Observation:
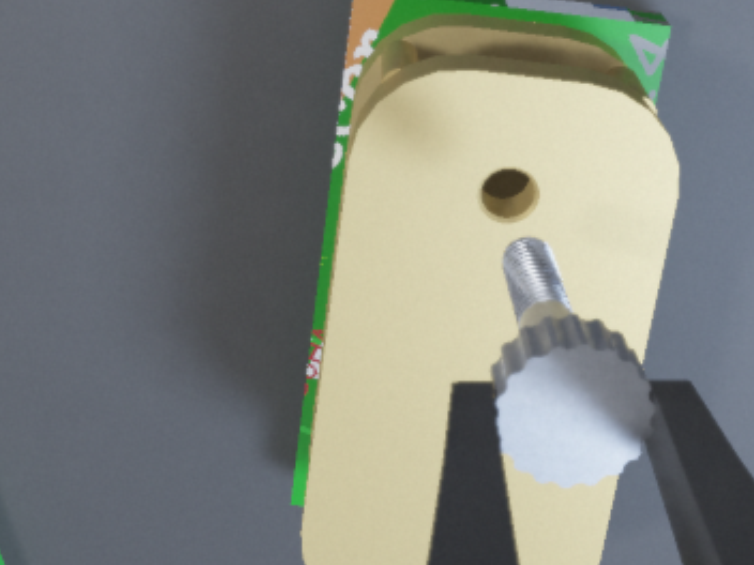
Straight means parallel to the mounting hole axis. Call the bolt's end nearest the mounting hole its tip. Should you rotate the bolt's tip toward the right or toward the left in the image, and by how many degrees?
Toward the right, 2°
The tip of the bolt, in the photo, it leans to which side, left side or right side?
left
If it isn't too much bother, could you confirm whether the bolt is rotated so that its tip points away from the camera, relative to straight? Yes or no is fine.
Yes
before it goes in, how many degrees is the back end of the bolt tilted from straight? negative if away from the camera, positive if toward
+2°
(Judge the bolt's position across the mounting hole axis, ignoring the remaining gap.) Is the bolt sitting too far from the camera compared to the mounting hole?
Yes
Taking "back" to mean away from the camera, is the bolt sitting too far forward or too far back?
too far back
